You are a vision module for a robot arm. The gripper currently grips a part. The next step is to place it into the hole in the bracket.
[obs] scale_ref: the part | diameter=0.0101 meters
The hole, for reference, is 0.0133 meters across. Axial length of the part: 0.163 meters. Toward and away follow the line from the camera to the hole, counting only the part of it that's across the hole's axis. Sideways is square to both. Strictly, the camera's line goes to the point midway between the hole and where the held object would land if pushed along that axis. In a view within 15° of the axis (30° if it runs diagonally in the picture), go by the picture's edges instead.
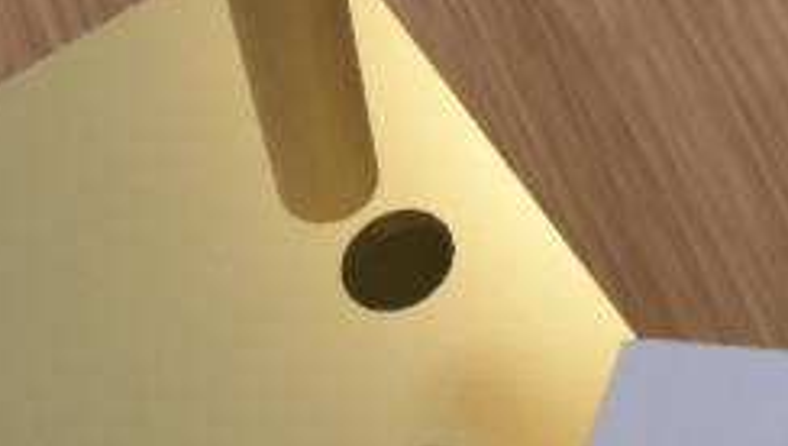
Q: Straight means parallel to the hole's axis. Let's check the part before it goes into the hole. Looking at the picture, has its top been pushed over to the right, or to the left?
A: Right
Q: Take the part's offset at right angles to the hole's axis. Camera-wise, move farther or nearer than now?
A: Farther
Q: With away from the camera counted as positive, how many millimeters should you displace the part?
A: 5 mm
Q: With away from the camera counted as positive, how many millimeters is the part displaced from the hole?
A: -5 mm
